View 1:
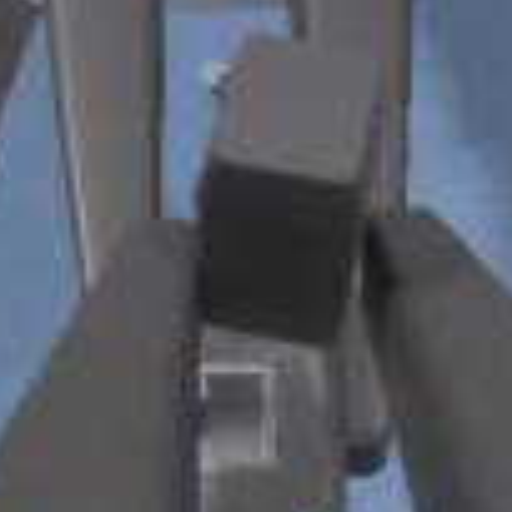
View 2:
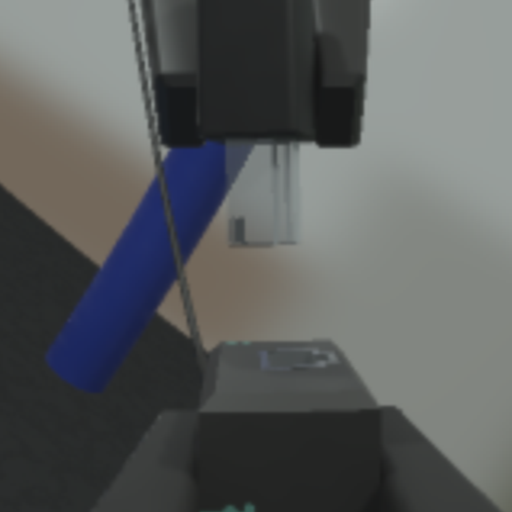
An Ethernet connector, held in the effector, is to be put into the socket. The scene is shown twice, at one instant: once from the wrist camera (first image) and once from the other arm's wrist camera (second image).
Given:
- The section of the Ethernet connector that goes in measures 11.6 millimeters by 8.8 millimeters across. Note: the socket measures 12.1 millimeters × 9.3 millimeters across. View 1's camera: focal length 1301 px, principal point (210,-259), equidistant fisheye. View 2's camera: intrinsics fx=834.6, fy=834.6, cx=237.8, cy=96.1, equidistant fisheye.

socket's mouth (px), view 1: (236,416)
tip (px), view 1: (277,326)
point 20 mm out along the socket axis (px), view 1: (237,360)
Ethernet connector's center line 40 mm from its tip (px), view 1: (293,159)
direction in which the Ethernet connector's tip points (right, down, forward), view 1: [0.01, 0.74, 0.67]
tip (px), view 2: (260,244)
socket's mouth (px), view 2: (291,358)
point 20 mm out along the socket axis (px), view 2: (290,227)
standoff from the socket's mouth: 18 mm
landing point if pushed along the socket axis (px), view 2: (260,365)
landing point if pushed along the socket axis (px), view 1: (273,378)
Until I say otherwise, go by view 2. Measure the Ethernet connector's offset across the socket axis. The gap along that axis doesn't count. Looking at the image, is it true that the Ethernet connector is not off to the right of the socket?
Yes
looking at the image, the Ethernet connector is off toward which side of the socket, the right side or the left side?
the left side
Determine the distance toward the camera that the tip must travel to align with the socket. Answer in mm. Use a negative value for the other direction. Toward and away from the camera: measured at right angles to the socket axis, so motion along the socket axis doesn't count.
-5
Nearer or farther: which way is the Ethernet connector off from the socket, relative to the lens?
Nearer
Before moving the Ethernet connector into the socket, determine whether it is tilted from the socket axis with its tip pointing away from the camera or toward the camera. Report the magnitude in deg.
toward, 1°
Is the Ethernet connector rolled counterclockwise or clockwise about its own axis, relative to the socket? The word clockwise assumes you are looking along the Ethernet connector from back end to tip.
clockwise
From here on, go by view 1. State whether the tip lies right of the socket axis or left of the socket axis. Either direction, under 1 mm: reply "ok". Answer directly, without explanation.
right
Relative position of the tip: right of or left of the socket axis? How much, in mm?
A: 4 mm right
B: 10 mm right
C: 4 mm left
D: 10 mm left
A
